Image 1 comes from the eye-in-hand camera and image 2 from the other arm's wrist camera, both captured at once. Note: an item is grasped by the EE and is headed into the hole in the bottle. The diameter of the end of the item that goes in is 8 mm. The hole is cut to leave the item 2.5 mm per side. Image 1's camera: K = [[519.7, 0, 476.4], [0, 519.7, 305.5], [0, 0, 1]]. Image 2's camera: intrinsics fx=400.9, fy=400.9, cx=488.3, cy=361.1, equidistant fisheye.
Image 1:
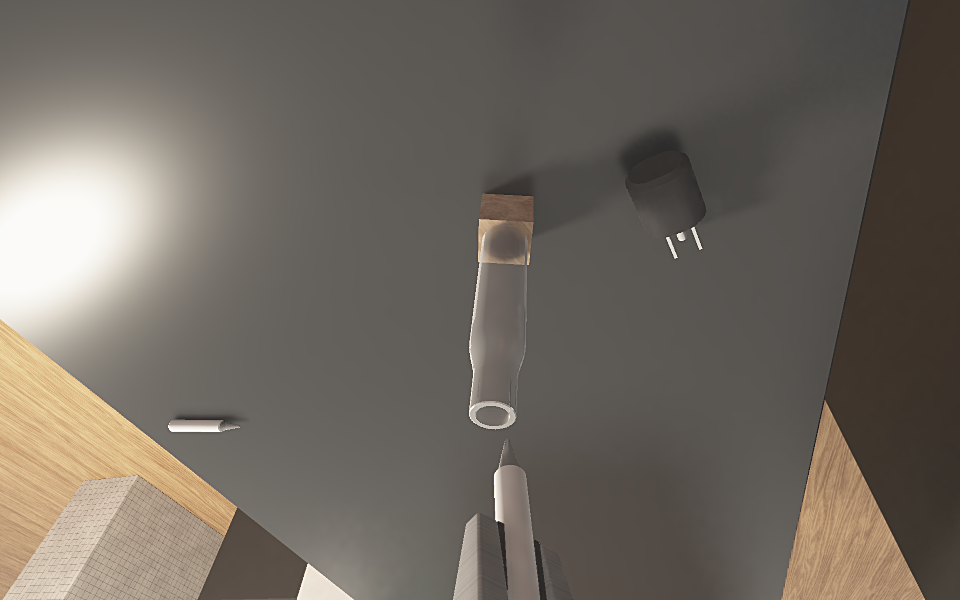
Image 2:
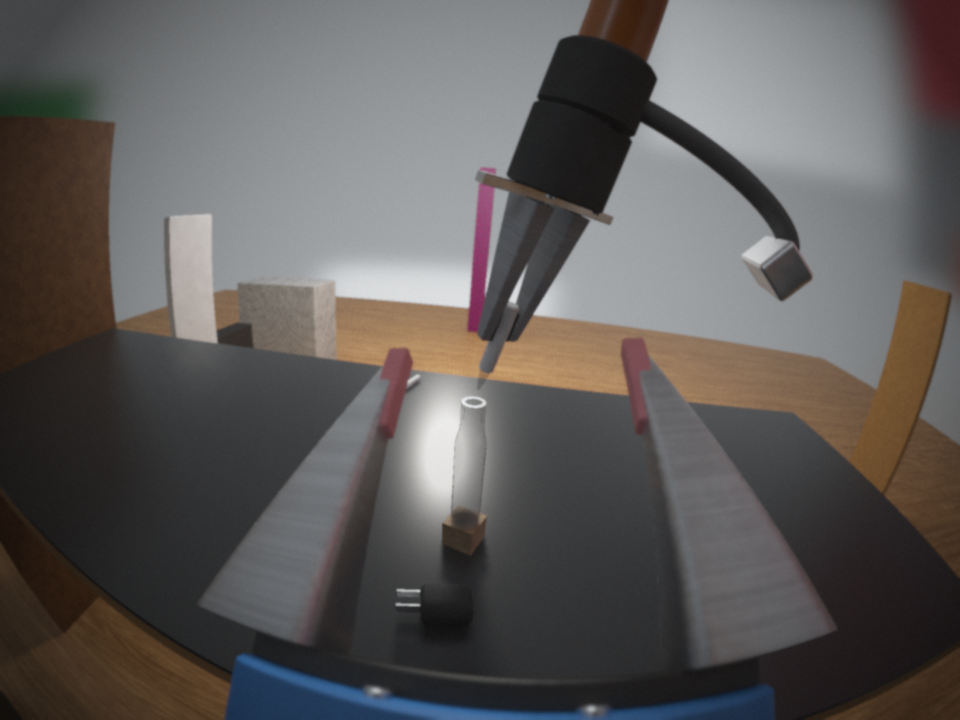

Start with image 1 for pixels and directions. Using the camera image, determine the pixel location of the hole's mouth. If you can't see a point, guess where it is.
[492, 416]

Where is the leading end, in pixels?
[507, 440]

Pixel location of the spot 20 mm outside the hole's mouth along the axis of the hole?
[489, 464]

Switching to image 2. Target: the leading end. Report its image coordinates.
[477, 389]

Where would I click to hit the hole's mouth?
[473, 402]

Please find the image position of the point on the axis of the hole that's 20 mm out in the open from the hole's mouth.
[475, 375]

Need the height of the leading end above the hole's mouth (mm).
13

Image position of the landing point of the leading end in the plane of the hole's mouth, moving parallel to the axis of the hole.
[476, 406]

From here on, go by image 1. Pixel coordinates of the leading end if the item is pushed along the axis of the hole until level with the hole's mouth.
[508, 409]

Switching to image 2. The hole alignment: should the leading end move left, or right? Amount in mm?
2 mm left

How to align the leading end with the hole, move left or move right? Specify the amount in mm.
2 mm left

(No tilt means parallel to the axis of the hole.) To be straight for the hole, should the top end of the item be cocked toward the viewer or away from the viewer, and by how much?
Away from the viewer, 11°

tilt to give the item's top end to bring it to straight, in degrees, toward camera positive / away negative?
-11°

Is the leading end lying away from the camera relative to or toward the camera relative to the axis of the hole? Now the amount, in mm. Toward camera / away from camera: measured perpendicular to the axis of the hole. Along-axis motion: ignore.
7 mm toward

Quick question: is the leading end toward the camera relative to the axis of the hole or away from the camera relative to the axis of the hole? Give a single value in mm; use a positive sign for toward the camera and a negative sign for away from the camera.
7

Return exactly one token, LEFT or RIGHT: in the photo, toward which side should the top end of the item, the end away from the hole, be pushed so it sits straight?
LEFT

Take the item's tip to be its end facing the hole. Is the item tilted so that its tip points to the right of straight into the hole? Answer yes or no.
no
